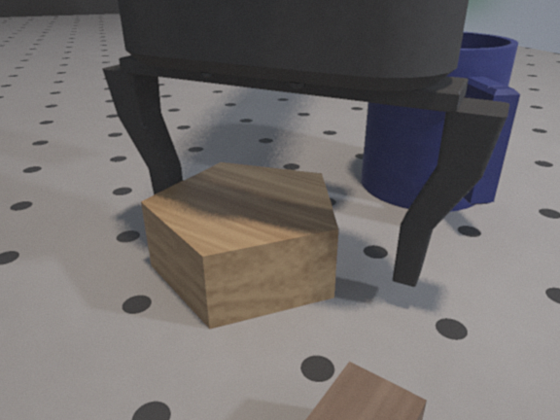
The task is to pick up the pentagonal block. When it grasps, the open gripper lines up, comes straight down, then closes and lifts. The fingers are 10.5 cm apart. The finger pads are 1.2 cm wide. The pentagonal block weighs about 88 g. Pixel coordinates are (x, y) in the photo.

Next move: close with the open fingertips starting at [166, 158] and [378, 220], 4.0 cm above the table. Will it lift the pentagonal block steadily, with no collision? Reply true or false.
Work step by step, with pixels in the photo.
Way in: clear.
Between the pads: nothing. They close 0.8 cm short of it.
Answer: false
